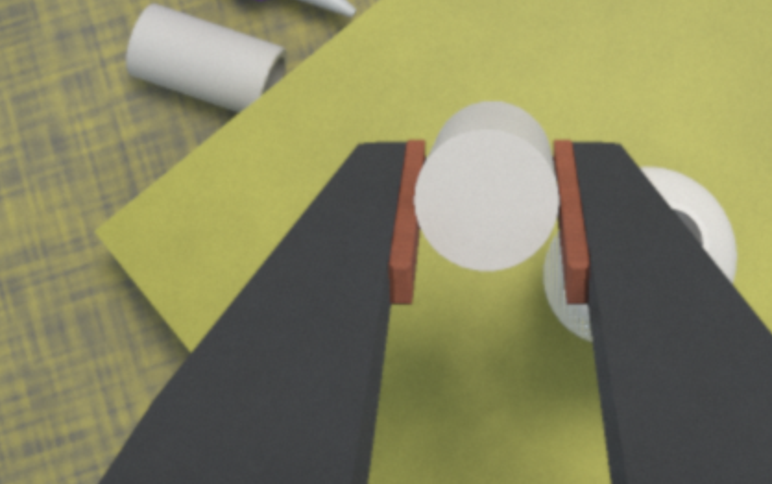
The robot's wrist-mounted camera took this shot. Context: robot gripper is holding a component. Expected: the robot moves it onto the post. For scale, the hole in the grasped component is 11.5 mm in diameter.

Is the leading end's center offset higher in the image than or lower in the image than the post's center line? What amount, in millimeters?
10 mm higher
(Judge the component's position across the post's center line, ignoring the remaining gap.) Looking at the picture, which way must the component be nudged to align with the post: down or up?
Down
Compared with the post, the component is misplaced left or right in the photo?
Left
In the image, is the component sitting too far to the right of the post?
No
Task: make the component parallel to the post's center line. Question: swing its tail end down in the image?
no
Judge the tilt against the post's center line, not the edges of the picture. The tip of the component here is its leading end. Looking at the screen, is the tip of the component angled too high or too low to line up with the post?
Too high
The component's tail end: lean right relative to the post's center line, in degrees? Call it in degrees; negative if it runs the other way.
-1
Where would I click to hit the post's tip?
(668, 242)
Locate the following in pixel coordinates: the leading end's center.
(492, 160)
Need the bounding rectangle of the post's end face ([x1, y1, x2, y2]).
[625, 200, 710, 285]
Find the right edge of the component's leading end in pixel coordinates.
(551, 160)
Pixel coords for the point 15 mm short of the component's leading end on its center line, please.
(489, 180)
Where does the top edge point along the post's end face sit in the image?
(667, 200)
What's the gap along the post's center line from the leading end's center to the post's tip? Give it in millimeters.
Can't tell exactly when looking along the axis: probably 0 to 12 mm. A side view would settle it.
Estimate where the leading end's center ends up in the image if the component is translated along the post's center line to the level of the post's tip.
(492, 162)
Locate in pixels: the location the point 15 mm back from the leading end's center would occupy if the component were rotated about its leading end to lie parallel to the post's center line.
(492, 140)
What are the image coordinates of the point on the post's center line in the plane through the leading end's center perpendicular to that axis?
(671, 241)
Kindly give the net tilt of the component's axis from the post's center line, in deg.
17
